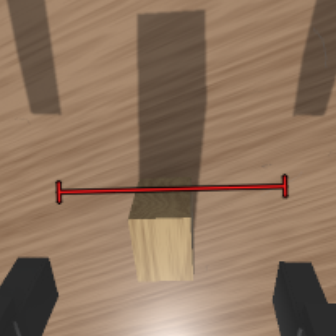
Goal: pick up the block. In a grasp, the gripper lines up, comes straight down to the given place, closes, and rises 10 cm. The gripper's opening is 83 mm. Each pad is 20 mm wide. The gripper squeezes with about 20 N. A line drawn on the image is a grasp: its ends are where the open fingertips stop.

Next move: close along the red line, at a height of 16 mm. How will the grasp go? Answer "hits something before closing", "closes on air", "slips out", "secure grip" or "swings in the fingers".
secure grip
